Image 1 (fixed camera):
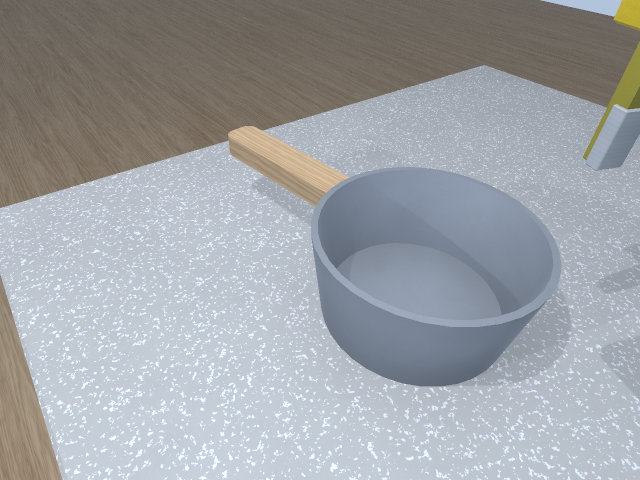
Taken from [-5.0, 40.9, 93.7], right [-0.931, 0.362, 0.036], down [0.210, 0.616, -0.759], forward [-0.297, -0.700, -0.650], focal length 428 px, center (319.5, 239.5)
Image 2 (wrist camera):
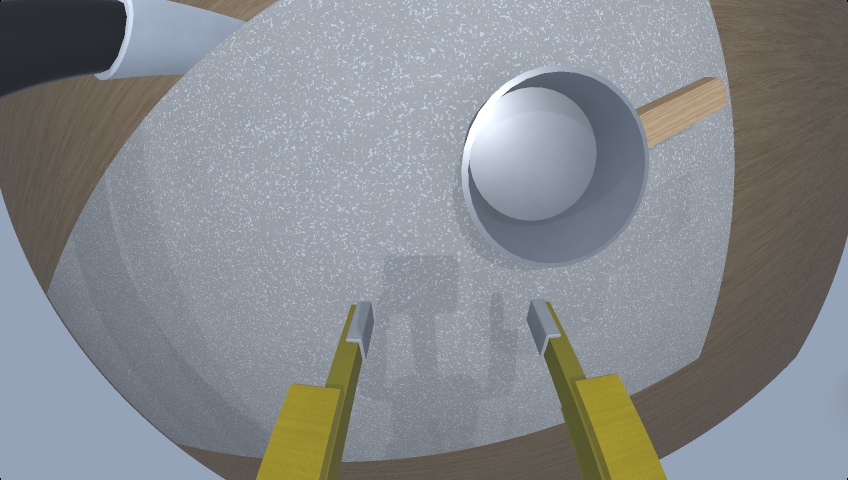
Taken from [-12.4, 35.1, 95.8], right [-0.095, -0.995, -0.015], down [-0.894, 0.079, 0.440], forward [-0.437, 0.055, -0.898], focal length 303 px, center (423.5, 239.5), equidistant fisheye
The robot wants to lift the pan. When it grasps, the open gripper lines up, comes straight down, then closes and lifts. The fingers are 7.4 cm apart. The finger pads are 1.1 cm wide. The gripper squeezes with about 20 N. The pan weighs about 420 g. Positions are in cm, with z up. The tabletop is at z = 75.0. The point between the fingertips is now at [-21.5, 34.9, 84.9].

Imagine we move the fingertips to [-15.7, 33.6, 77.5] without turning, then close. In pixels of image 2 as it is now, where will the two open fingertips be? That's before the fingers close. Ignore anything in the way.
[397, 155] and [516, 156]

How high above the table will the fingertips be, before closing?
2.5 cm

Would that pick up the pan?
Yes.

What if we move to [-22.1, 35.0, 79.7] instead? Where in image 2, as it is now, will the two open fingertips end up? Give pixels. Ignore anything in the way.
[385, 265] and [502, 263]

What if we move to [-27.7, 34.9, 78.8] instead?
[400, 322] and [499, 321]

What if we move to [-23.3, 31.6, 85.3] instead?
[445, 340] and [583, 331]

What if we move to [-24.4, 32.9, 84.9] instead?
[421, 352] and [556, 345]

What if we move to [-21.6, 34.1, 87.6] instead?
[382, 354] and [560, 347]

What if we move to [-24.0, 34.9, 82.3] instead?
[387, 315] and [512, 313]

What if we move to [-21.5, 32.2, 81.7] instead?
[429, 272] and [556, 269]

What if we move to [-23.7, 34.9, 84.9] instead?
[381, 343] and [523, 340]
